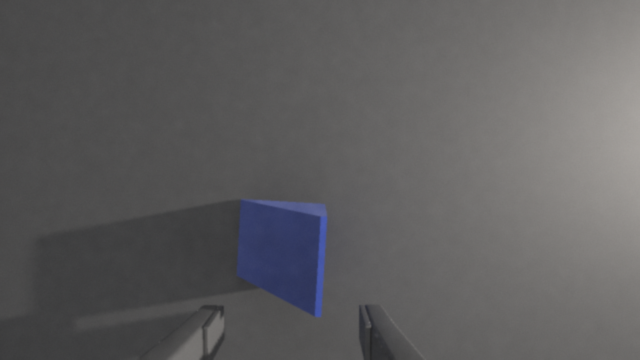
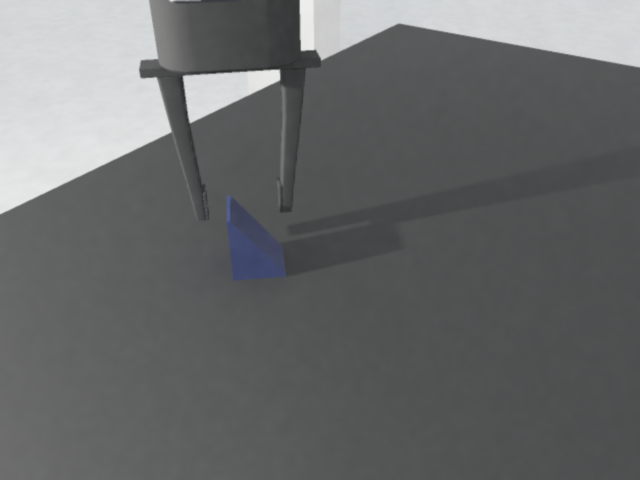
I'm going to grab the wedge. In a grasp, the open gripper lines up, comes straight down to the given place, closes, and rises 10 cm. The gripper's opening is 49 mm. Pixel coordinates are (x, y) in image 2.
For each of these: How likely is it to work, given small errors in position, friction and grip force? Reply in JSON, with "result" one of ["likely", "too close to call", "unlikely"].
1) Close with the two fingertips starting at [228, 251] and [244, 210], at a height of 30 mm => {"result": "likely"}
